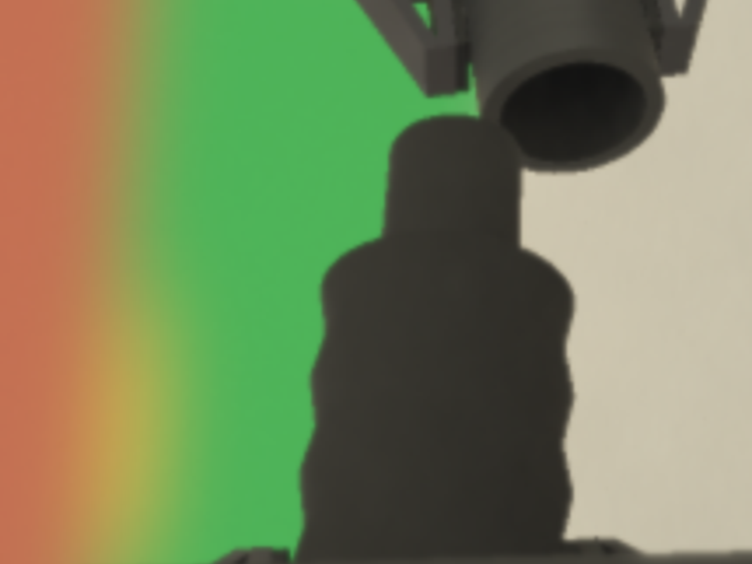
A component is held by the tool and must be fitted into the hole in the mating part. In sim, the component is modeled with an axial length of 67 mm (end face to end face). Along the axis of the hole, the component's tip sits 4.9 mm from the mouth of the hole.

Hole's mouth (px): [572, 113]
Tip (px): [456, 153]
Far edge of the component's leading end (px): [464, 190]
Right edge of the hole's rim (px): [646, 100]
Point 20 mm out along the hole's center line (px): [609, 300]
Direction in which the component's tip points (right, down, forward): [0.11, -0.83, 0.54]
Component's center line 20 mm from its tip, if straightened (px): [482, 350]
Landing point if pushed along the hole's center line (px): [450, 111]
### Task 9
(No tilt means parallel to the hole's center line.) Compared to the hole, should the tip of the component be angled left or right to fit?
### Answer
Left.
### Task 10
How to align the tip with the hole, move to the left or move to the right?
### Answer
Right
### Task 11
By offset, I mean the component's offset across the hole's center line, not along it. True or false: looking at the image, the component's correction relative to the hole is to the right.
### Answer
True
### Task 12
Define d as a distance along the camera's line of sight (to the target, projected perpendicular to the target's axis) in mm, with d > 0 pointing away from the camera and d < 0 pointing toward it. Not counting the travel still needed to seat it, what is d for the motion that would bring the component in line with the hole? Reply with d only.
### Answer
3.1
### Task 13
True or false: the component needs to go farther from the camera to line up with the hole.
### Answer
True
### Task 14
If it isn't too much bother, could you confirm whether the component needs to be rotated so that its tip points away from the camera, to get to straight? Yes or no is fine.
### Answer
Yes
